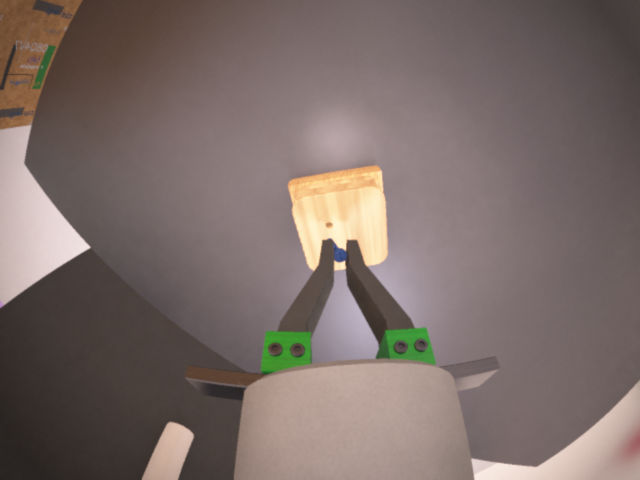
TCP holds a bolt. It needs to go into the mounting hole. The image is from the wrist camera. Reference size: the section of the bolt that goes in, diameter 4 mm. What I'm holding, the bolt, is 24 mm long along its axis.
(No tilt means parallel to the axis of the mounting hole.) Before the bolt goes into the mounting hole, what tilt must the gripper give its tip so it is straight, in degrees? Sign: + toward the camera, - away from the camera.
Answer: +16°

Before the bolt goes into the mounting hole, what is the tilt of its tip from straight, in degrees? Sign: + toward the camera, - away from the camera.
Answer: -16°

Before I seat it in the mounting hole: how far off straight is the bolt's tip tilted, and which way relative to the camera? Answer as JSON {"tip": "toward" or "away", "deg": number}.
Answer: {"tip": "away", "deg": 16}

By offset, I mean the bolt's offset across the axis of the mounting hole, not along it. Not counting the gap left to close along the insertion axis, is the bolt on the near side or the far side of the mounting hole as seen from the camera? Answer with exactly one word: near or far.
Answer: far

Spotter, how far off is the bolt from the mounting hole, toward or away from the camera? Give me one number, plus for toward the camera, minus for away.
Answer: -3.1 mm

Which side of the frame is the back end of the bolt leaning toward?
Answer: Right

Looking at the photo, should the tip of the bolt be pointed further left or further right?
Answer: It should be pointed further right.
